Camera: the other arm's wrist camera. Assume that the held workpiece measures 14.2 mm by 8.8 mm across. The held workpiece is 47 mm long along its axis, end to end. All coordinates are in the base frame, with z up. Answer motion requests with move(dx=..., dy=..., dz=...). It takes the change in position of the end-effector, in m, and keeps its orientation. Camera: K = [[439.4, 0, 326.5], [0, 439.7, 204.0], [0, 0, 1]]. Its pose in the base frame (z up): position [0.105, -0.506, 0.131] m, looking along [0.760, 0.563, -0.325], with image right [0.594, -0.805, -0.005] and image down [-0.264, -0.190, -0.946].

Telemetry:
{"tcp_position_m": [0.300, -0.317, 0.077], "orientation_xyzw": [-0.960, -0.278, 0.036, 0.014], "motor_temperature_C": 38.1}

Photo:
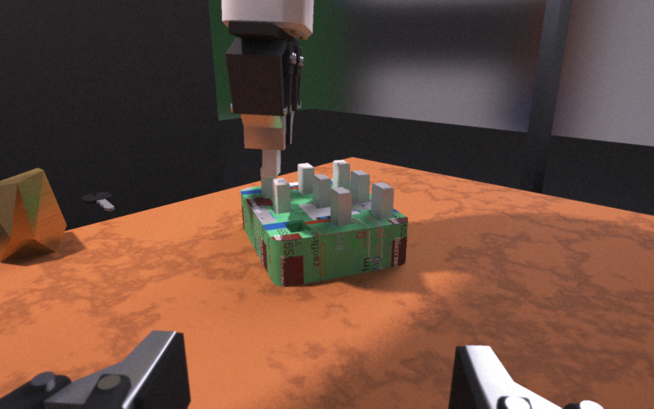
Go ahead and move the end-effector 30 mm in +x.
move(dx=0.030, dy=0.000, dz=0.000)
